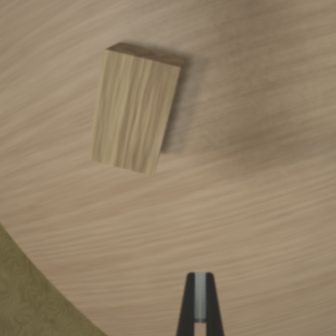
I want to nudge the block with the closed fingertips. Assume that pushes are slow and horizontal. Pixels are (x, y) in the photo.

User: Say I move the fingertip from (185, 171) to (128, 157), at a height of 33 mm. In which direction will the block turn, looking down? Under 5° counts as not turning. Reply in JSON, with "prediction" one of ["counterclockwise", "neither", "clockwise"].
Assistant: {"prediction": "clockwise"}
